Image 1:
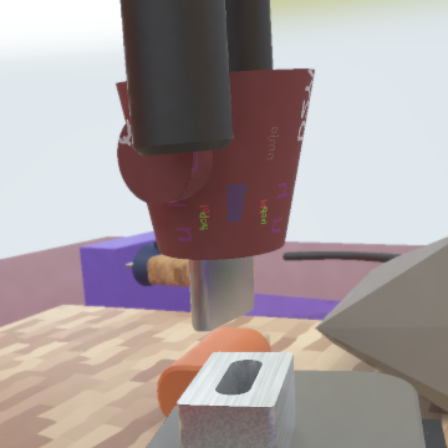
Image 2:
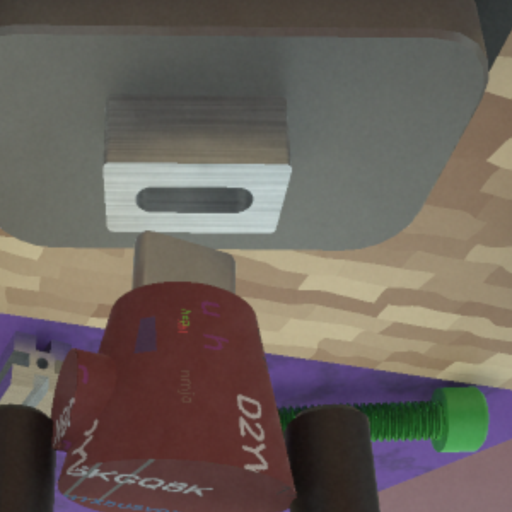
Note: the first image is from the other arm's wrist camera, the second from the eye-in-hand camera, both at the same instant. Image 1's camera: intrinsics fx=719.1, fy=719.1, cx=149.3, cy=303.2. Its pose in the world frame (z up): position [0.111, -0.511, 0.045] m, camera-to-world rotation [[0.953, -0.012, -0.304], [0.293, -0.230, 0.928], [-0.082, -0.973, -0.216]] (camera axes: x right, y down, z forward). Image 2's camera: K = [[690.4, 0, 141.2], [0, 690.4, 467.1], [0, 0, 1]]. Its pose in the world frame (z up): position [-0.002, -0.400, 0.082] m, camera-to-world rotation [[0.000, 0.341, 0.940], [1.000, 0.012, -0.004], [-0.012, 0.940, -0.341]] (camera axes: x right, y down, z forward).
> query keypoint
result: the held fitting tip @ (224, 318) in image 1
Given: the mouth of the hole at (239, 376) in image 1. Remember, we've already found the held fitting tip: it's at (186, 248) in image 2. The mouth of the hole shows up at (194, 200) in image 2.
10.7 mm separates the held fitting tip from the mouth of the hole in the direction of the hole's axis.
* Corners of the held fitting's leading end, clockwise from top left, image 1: (190, 329), (239, 306), (256, 308), (207, 332)
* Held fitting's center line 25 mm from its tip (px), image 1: (218, 169)
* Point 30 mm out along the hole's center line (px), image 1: (230, 203)
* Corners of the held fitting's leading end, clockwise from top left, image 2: (143, 228), (236, 255), (226, 267), (135, 241)
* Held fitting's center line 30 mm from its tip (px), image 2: (179, 432)
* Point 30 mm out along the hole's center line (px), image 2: (197, 367)
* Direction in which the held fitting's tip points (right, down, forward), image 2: [0.05, -0.95, 0.31]
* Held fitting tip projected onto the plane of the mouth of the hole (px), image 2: (185, 192)
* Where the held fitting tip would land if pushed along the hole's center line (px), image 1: (228, 378)

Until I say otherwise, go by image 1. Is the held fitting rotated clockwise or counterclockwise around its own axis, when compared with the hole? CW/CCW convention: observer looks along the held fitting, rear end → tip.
Clockwise

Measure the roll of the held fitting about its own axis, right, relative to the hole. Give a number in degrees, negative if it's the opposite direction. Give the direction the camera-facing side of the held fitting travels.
-21

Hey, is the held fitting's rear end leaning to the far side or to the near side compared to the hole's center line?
Near side

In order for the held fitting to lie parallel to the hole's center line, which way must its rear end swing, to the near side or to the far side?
Far side

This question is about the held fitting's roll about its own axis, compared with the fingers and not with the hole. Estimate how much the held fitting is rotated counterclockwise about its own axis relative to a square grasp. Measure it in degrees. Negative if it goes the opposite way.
-21

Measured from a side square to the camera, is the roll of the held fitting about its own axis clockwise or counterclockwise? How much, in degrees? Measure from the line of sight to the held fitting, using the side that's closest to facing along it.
Clockwise, 33°

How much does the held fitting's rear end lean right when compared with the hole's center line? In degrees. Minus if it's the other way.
+1

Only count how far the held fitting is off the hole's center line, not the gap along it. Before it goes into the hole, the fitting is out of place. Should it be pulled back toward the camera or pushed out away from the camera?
Pushed out

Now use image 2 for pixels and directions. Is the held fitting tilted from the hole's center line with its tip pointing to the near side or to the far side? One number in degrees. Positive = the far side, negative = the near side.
-1

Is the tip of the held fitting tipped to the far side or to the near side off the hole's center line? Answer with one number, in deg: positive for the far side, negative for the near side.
-1
